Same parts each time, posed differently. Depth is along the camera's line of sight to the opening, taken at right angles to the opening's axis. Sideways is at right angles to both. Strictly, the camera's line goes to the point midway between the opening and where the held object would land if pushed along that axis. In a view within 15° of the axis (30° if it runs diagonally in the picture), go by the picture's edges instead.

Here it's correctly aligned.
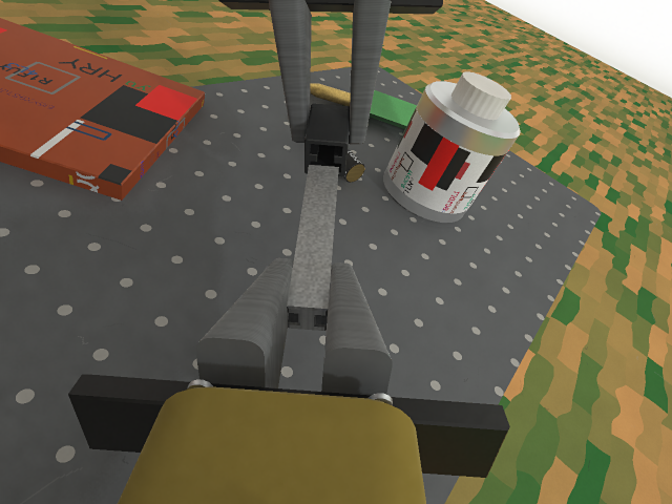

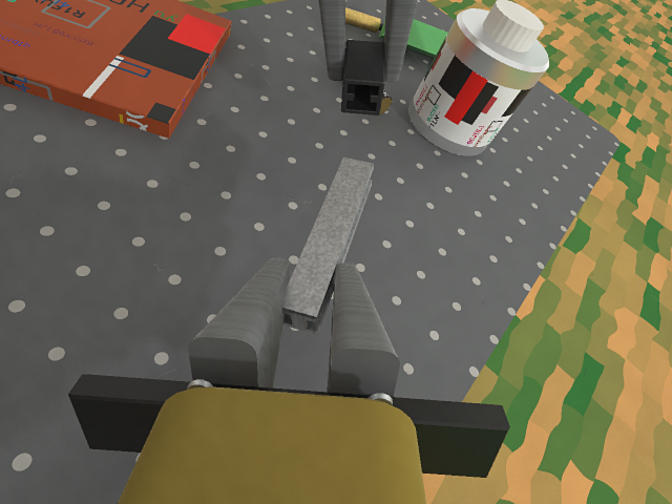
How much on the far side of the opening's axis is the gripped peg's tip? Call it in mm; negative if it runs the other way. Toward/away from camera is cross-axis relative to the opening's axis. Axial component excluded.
0

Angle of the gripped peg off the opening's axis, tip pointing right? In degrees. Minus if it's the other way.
13.6

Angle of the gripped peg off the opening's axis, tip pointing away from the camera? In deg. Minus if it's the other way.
3.9

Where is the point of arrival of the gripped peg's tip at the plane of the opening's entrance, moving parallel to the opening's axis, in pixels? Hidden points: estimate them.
(361, 98)

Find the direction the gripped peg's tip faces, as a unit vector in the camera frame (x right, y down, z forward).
[0.30, -0.78, 0.55]

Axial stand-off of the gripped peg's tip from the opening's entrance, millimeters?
42 mm

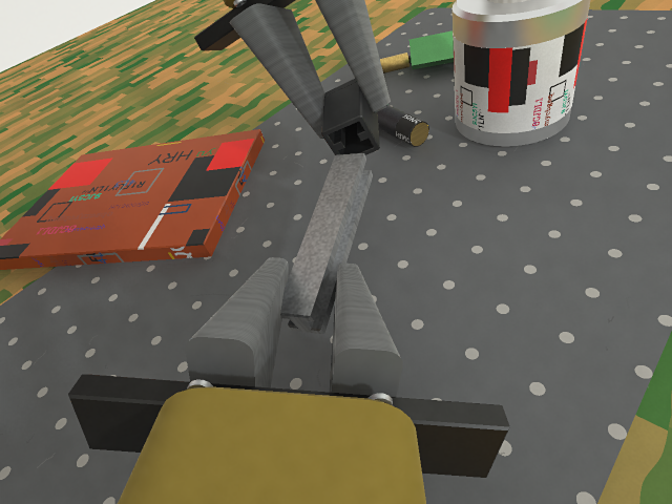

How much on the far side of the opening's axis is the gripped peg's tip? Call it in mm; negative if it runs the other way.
3

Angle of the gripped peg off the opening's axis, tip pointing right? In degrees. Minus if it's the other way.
14.3

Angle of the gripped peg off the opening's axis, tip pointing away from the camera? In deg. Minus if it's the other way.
-7.0

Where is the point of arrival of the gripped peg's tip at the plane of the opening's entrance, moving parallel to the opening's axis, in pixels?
(354, 146)

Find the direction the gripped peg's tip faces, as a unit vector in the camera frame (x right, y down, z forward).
[0.27, -0.82, 0.50]

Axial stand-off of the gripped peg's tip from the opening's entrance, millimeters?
11 mm

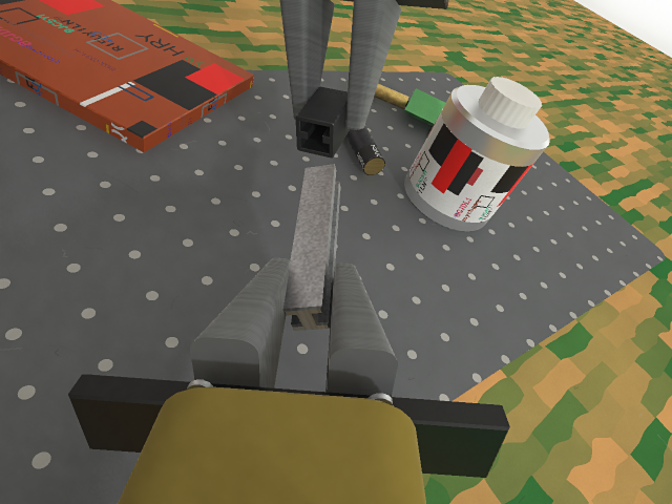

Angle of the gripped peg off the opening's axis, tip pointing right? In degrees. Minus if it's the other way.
-14.5

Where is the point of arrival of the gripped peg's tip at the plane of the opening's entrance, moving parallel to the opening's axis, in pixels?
(341, 146)

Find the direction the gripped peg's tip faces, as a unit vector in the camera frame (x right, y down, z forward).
[0.05, -0.75, 0.66]

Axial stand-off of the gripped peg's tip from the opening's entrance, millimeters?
23 mm
